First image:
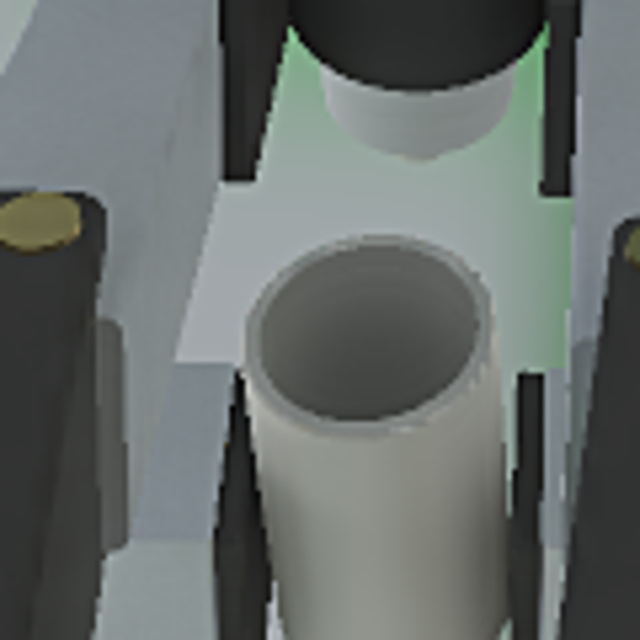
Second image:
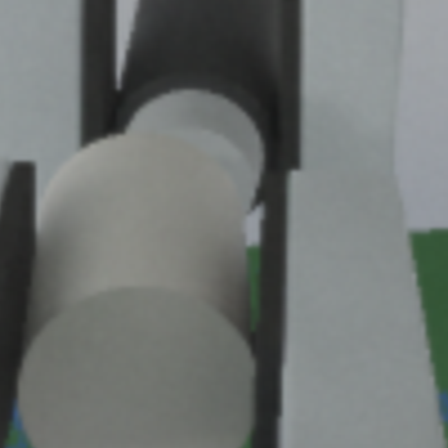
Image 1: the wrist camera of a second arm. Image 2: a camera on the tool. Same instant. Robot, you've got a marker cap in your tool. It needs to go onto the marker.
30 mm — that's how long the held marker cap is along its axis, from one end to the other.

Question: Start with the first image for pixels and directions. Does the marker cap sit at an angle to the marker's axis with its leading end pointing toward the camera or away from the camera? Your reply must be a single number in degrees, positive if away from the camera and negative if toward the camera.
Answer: 0
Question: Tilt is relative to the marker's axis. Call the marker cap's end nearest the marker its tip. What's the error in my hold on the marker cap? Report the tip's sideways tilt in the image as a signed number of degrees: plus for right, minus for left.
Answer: -4°
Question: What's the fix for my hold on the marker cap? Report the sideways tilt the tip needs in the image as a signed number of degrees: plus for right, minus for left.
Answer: 4°
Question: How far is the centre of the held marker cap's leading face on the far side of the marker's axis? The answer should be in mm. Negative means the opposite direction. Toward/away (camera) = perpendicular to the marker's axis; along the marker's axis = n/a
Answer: -5.1
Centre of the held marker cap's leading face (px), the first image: (368, 330)
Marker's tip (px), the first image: (418, 140)
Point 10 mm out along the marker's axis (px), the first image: (418, 236)
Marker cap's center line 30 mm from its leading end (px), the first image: (396, 587)
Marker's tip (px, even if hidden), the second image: (185, 210)
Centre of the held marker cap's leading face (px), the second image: (141, 225)
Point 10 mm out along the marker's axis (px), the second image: (179, 256)
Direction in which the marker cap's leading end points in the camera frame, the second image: [-0.05, -0.29, 0.96]
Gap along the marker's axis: 14.3 mm
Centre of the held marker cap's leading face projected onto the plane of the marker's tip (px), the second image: (152, 161)
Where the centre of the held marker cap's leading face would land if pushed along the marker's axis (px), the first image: (367, 192)
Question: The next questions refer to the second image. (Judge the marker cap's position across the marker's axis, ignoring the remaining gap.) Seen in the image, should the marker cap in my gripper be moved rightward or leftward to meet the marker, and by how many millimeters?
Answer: Rightward, 4.0 mm
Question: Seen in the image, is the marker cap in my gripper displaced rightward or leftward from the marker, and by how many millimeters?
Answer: Leftward, 4.0 mm
